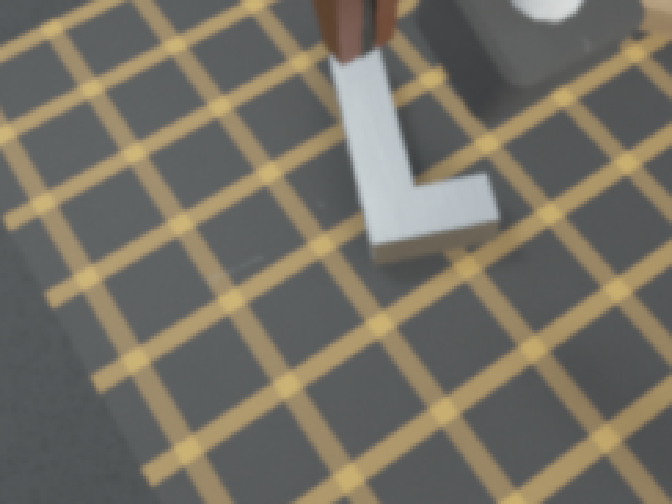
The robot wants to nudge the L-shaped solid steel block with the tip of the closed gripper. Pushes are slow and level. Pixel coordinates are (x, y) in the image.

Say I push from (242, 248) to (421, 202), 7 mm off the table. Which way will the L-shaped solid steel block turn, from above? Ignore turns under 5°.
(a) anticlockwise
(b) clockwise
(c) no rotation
a
